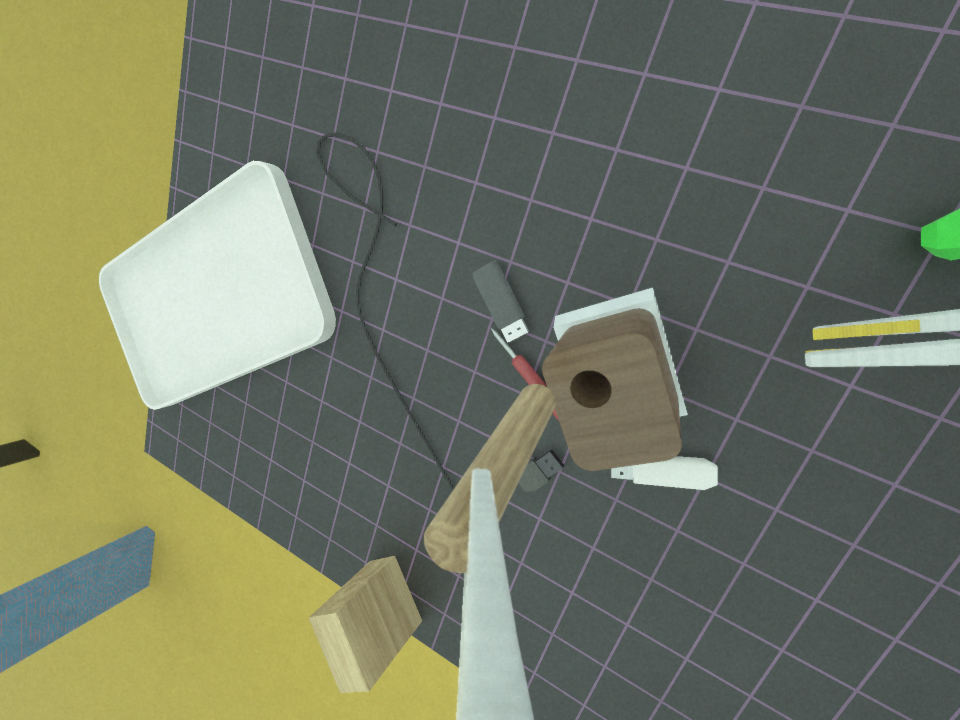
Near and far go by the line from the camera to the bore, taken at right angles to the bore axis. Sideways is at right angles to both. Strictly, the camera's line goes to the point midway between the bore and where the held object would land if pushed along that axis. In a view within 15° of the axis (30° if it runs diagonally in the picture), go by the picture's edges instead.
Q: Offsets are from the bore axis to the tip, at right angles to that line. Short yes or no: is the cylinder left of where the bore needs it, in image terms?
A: Yes
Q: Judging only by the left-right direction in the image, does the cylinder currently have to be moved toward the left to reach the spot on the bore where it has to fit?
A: No
